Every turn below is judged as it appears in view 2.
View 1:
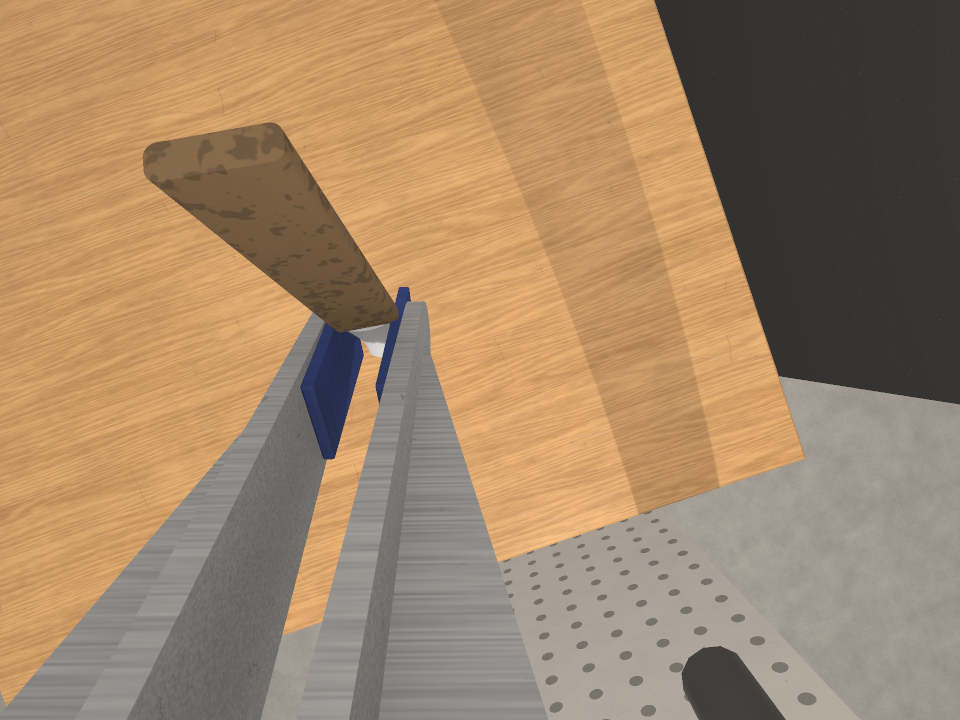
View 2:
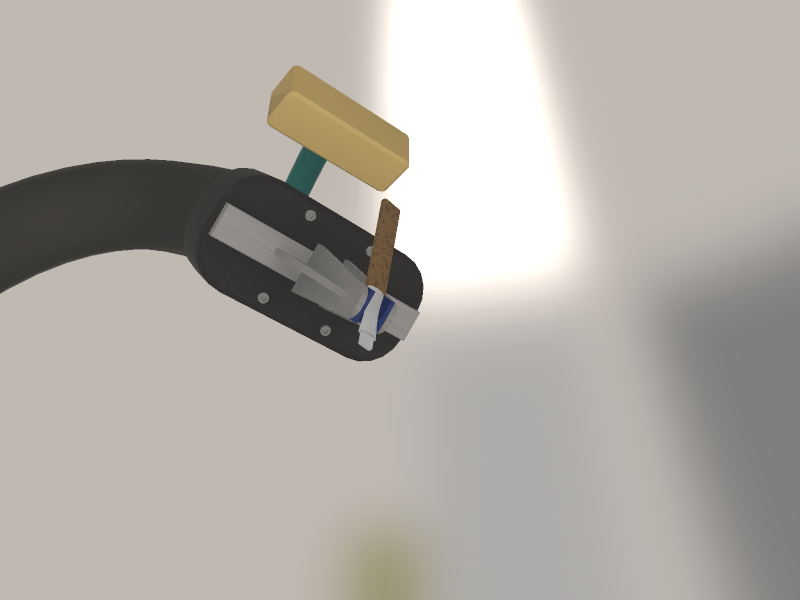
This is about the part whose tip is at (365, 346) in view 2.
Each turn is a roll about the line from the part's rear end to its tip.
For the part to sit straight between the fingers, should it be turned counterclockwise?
Yes
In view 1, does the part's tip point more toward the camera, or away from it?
Away
